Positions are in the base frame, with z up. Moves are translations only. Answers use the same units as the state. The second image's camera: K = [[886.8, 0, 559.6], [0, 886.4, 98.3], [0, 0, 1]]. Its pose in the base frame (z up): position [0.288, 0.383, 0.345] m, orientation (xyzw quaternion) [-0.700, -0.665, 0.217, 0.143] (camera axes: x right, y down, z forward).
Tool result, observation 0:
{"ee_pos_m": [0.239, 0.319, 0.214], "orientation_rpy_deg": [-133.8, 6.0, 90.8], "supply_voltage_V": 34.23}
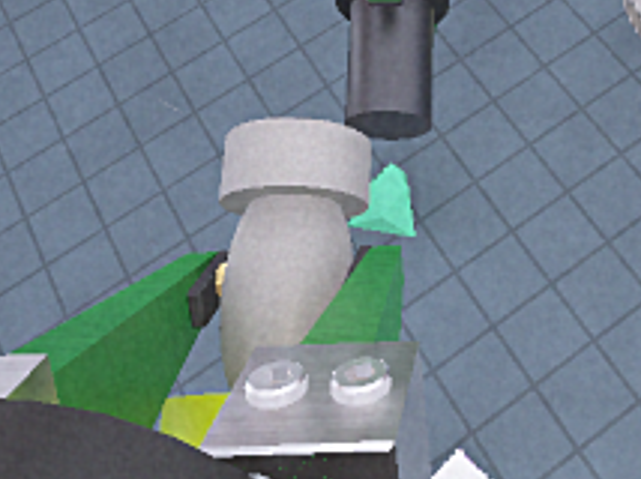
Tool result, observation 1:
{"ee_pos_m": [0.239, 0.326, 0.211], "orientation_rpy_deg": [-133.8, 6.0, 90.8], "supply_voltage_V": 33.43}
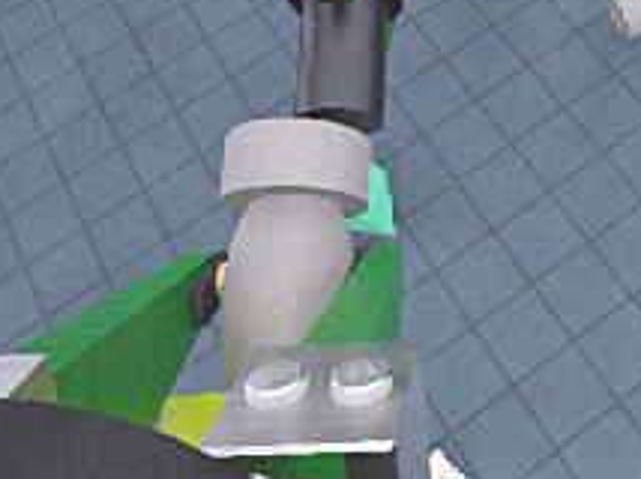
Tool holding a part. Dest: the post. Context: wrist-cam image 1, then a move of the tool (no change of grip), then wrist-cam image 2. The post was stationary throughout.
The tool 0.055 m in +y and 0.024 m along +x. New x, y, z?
[0.263, 0.381, 0.211]
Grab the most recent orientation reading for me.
[-133.8, 6.0, 90.8]
